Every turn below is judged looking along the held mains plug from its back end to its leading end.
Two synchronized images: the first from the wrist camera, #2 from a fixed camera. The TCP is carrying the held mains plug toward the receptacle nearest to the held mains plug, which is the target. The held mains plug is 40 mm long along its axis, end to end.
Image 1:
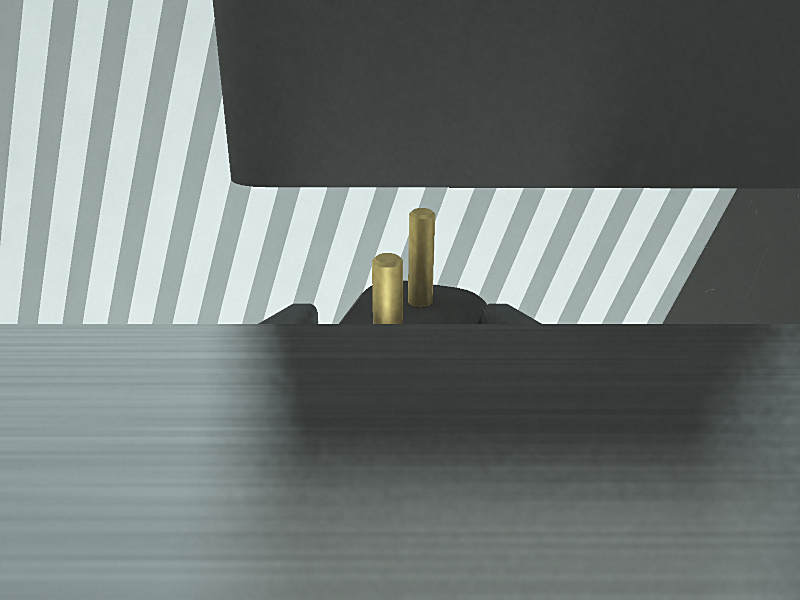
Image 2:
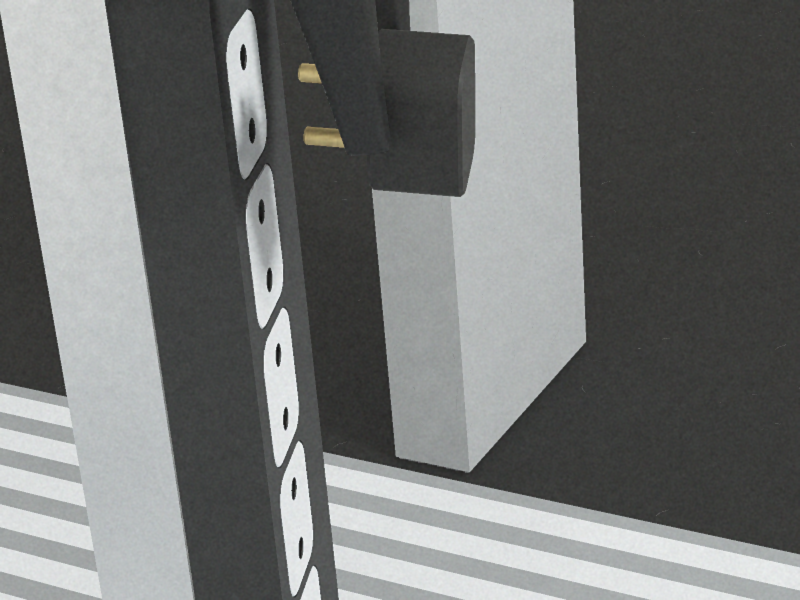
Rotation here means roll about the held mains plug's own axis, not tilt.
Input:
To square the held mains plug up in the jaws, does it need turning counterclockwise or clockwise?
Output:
clockwise
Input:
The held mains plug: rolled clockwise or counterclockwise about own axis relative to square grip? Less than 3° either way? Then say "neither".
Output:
counterclockwise
